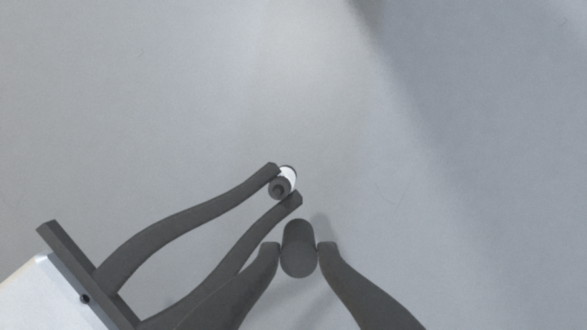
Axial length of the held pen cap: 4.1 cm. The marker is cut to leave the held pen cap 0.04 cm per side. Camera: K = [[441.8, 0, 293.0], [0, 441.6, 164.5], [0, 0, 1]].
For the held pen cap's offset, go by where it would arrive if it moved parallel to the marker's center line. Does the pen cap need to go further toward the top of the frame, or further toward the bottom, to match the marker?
Further toward the top
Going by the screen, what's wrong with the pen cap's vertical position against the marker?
It's low
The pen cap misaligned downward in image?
Yes
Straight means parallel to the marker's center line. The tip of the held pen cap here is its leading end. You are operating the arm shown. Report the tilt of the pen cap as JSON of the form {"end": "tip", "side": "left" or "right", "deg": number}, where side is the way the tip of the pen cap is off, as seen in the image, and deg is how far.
{"end": "tip", "side": "left", "deg": 2}
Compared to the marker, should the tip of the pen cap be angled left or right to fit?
Right.
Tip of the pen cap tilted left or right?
Left
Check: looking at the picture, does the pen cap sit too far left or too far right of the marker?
Too far right
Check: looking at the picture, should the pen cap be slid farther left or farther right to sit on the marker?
Farther left
